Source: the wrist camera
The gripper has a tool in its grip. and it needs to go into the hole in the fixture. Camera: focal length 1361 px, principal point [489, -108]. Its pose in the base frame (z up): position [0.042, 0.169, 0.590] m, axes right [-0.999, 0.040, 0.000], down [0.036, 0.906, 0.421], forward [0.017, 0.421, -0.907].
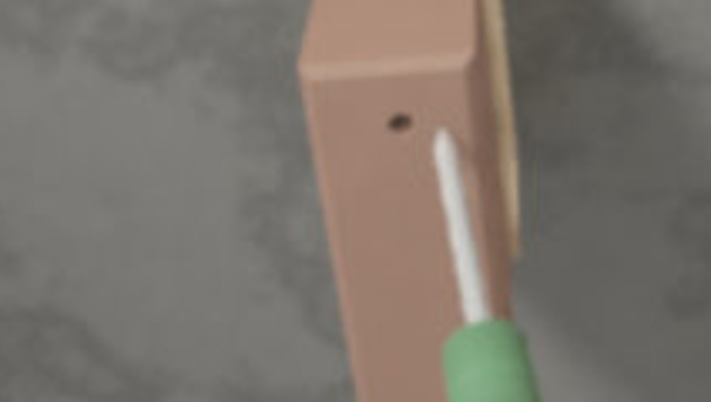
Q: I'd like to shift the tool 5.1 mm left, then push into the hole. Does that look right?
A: Not yet. Tilt the tool's rear end 8 degrees left, pivoting on its tip. Then make that move, and slide it straight in.
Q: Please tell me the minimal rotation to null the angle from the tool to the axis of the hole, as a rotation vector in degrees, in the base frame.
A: [0, 8, 0]
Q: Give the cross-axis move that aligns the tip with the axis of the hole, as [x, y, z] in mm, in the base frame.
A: [5.0, -0.8, 0.0]
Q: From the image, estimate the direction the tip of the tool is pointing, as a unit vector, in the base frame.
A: [0.14, 0.01, -0.99]
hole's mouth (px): [401, 125]
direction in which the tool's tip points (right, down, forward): [-0.14, -0.41, 0.90]
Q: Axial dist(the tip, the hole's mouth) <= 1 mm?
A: yes
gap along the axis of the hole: 0.2 mm
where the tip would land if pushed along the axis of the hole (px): [442, 129]
